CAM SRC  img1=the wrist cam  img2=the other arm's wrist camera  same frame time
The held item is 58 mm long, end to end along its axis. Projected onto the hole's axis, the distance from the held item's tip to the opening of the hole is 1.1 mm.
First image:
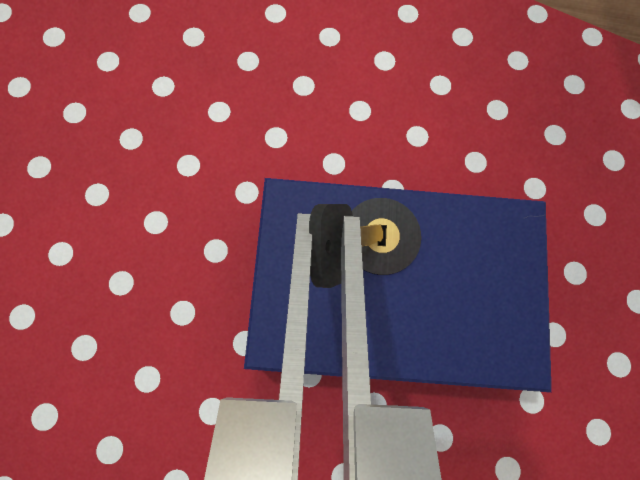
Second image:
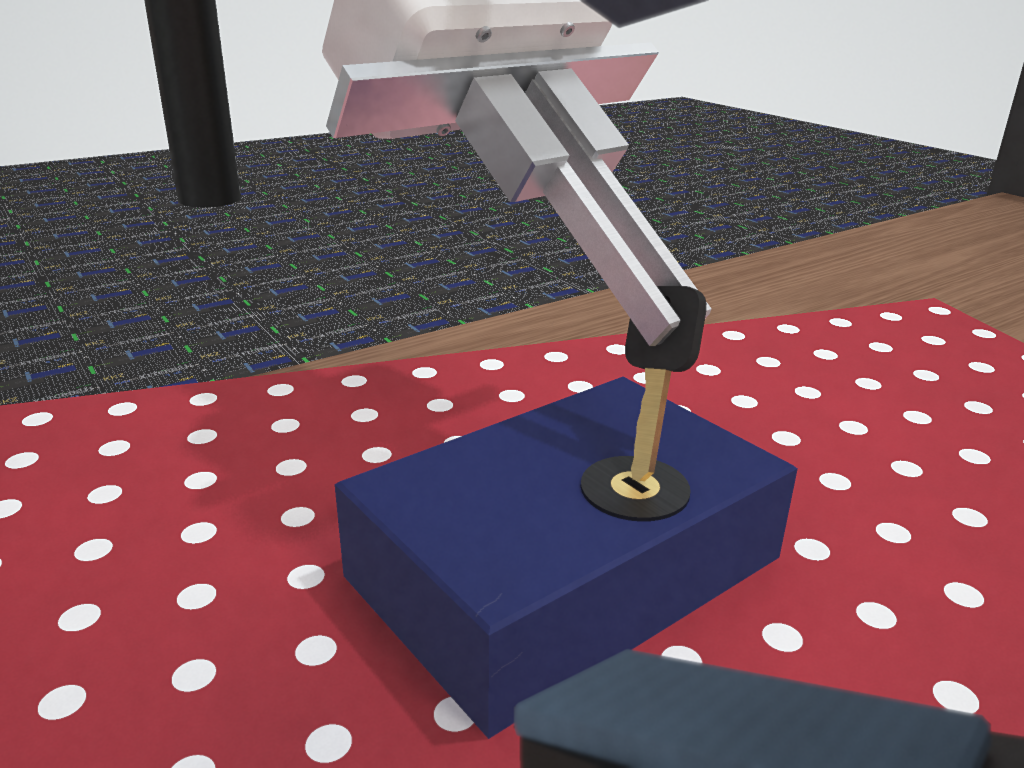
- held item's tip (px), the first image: [379, 234]
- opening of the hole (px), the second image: [635, 484]
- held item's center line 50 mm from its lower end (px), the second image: [667, 313]
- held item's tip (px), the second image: [638, 480]
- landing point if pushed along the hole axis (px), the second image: [638, 483]

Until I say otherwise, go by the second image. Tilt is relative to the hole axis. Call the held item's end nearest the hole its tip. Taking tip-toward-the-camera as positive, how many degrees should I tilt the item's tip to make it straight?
-32 degrees

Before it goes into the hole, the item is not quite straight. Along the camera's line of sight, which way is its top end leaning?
Away from the camera
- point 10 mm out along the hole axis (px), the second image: [638, 455]
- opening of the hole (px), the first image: [382, 235]
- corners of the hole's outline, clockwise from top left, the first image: [378, 224], [386, 225], [385, 246], [377, 245]

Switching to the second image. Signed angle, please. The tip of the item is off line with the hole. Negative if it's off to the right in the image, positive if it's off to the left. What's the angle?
4°

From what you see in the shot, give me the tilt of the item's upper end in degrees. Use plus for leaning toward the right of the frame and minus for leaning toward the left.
4°
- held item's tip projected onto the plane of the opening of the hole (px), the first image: [379, 235]
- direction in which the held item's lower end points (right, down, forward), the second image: [-0.18, 0.98, -0.06]
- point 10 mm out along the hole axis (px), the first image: [386, 229]

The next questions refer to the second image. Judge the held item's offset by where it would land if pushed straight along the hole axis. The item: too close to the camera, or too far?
Too far

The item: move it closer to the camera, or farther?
Closer
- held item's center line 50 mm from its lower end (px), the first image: [326, 245]
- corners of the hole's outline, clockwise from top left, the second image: [620, 480], [628, 476], [650, 489], [642, 493]

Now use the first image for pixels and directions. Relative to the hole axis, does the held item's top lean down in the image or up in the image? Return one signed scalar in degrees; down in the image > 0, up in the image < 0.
15

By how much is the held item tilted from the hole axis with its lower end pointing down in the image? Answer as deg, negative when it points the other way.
-15
